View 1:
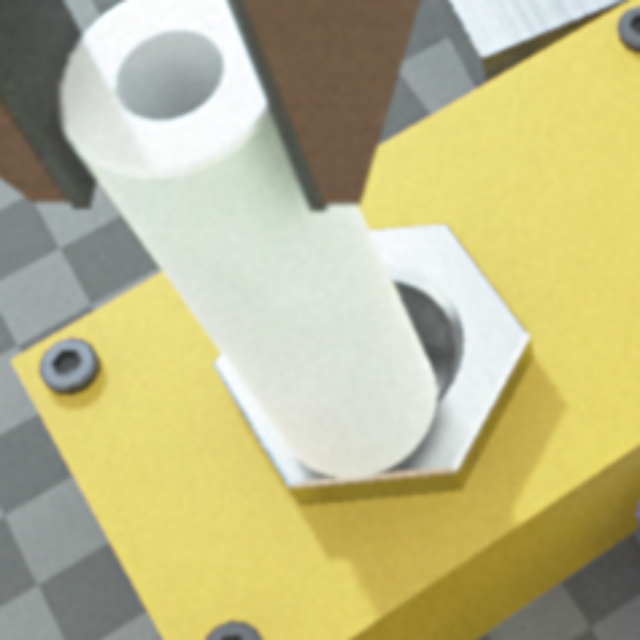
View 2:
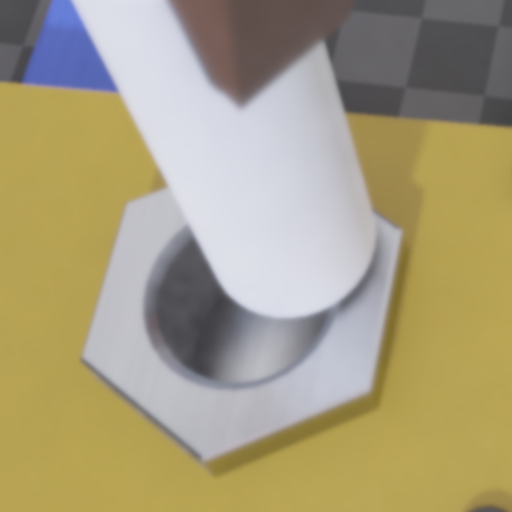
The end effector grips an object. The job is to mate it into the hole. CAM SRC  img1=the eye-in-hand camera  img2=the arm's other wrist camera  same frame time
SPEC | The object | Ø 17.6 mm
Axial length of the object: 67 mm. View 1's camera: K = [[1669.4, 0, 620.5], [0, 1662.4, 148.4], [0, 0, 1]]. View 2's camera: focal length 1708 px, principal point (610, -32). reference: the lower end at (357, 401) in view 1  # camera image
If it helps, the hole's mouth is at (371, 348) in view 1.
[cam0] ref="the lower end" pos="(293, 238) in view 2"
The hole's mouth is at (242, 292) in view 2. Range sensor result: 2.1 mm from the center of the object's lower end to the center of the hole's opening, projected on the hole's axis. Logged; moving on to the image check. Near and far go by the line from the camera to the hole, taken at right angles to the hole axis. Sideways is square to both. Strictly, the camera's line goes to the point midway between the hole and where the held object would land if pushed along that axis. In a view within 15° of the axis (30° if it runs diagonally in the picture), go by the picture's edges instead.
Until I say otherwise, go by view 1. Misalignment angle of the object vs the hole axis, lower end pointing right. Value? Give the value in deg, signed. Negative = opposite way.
3
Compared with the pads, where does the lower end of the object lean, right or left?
right
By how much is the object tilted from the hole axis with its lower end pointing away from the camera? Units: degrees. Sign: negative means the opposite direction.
1
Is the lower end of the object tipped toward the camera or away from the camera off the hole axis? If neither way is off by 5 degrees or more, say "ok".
ok
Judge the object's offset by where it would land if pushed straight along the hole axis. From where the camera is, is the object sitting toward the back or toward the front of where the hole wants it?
front
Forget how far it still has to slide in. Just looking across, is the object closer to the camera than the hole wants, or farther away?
closer
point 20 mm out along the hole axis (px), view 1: (339, 265)
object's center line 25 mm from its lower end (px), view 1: (302, 305)
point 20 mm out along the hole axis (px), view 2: (196, 217)
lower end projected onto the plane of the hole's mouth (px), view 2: (297, 246)
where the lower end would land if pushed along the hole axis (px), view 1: (360, 409)
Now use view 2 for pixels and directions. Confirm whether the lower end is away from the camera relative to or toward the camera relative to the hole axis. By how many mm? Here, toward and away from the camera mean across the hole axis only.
1 mm away
